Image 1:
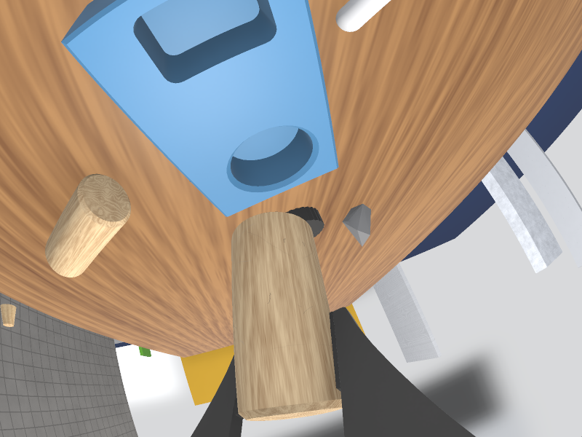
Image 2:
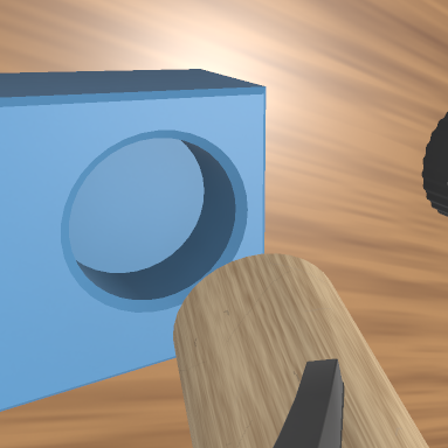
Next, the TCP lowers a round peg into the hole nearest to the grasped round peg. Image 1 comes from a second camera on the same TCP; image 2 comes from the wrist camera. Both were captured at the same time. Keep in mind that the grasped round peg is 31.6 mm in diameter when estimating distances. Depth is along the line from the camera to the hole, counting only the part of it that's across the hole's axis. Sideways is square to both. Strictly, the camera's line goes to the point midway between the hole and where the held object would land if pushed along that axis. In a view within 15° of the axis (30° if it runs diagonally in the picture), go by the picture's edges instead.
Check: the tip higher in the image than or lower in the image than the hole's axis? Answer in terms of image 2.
Lower

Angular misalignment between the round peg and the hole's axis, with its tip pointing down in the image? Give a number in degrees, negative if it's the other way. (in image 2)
-18

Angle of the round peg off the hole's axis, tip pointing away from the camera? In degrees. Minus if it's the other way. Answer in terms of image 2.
5

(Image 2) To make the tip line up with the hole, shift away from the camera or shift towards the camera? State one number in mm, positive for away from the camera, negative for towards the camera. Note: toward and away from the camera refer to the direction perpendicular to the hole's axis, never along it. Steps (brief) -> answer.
Image 2: tip at (257, 319), hole at (162, 224)
Image 1: tip at (271, 236), hole at (274, 162)
Let g be the gap along the axis, d the offset away from image 2's camera, and s the offset downward in image 2
s ≈ 3.1 mm
In image 2 it looks 25.0 mm out along the axis: 0.48 g + 0.88 d - 0.02 s = 25.0
In image 1 it looks 26.0 mm out along the axis: 0.79 g + 0.44 d - 0.43 s = 26.0
Solving: g = 26.9 mm, d = 13.8 mm
Answer: -13.8
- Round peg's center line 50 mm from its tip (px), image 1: (287, 363)
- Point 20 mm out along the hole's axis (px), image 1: (290, 201)
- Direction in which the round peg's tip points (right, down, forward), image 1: [-0.13, -0.74, 0.66]
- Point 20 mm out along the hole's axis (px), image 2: (204, 256)
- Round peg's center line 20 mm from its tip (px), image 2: (283, 390)
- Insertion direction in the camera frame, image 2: [-0.62, -0.28, 0.73]
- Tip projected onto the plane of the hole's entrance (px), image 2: (196, 270)
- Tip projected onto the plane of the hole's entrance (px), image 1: (253, 183)

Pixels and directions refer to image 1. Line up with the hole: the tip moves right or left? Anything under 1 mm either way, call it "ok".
Right

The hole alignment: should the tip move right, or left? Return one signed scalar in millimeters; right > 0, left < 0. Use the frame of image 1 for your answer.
11.5

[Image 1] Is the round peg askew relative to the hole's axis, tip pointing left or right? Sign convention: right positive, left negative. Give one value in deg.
10
